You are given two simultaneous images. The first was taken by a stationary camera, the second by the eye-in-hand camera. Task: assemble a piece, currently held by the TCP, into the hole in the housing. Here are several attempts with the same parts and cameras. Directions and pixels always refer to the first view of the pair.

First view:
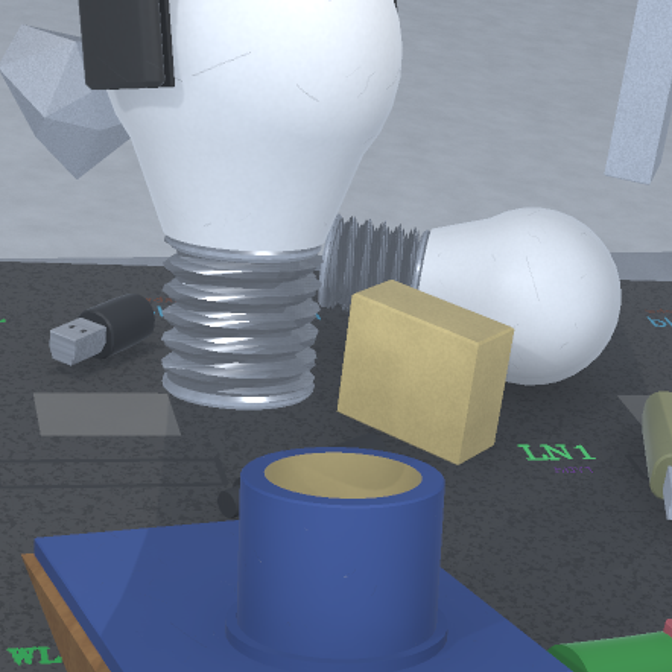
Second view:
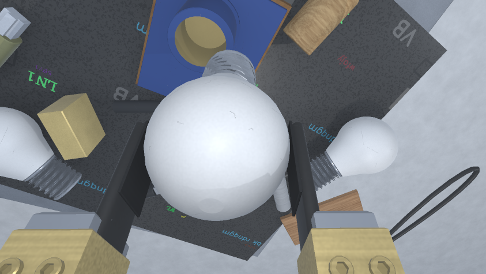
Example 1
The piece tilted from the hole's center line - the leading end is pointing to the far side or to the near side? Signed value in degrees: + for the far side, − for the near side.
2.0

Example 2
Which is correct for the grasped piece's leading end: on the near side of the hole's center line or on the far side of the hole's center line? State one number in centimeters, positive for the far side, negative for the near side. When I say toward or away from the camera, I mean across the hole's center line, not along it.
-0.56

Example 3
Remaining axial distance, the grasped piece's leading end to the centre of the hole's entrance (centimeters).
1.60 cm

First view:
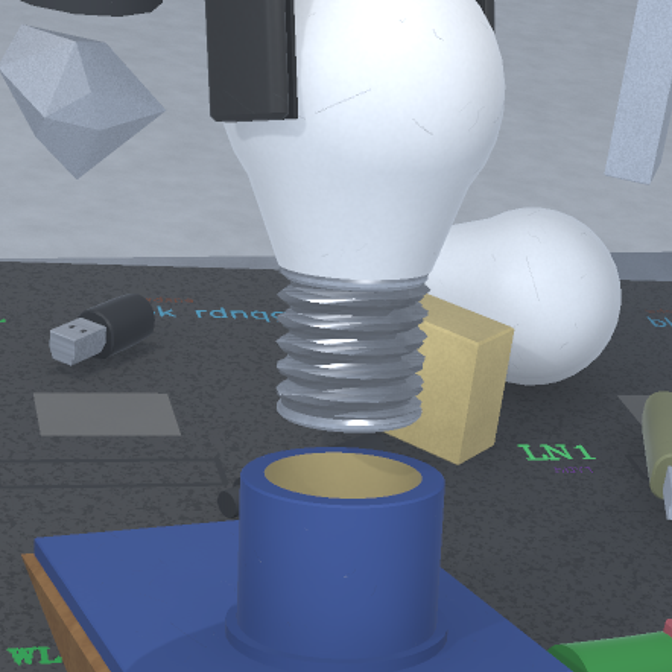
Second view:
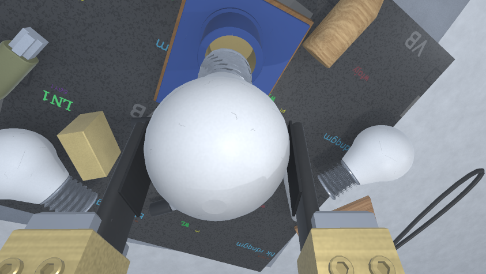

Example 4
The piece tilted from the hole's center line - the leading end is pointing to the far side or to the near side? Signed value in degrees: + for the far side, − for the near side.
0.0

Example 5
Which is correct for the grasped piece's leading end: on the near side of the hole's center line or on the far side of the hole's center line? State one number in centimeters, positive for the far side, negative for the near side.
0.24

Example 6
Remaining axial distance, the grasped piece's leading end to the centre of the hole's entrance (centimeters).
1.02 cm

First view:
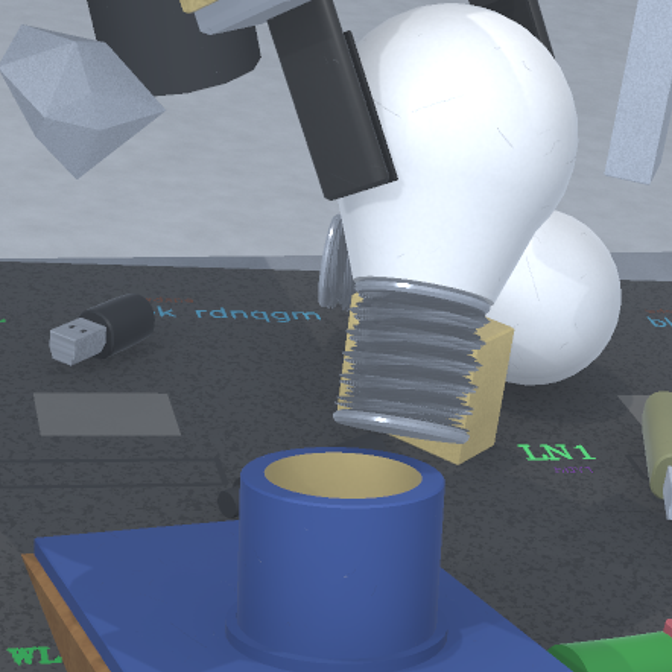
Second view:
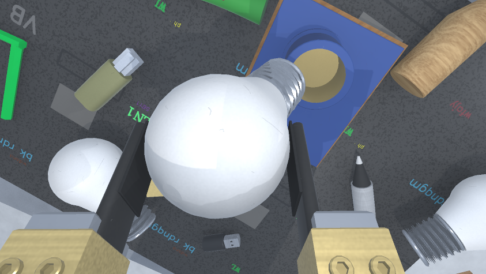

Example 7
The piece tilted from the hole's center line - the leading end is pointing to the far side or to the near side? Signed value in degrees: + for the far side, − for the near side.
-18.3

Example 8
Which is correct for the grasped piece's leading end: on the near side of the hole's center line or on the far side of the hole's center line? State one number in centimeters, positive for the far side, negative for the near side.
1.44

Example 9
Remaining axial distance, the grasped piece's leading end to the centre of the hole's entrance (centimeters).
0.41 cm

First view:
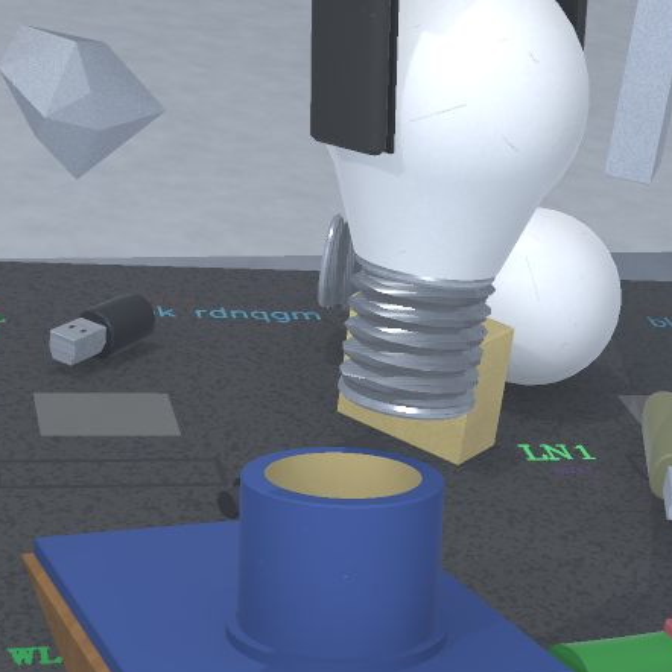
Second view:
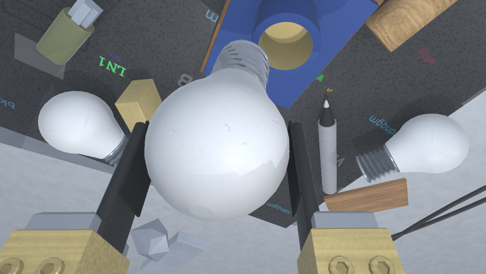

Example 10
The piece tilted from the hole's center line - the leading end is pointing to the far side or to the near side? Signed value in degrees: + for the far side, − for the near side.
3.5

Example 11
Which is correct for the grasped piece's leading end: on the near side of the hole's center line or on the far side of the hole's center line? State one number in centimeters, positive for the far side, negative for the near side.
1.70

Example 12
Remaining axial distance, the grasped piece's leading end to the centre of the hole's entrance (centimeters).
0.99 cm
